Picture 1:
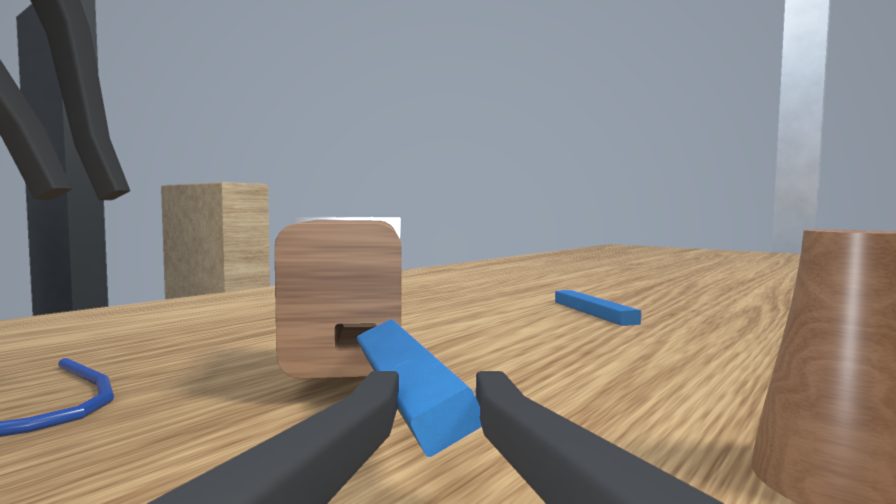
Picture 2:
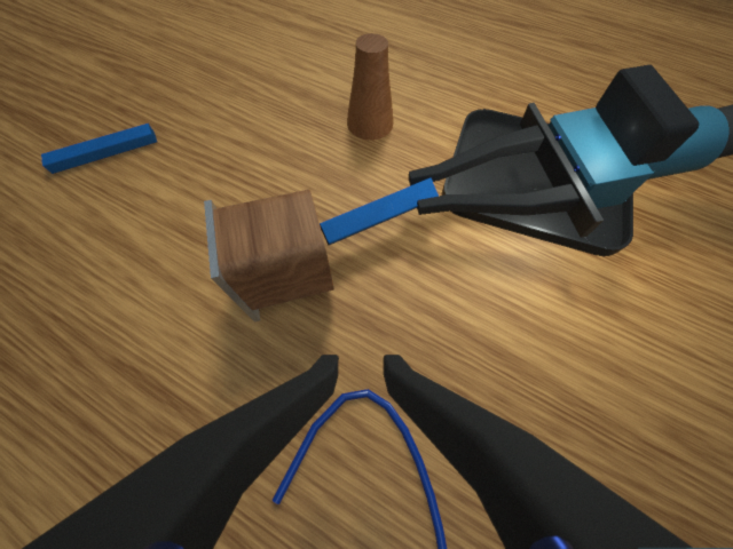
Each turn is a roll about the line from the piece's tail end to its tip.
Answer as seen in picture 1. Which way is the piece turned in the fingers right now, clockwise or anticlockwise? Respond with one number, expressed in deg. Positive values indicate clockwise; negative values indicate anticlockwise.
-25
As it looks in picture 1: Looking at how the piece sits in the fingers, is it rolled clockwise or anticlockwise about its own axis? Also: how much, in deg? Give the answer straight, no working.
25 deg anticlockwise
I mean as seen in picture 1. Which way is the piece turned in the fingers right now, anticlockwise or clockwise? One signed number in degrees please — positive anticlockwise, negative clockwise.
25
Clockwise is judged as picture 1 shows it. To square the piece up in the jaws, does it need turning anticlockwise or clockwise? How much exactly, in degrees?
25 deg clockwise
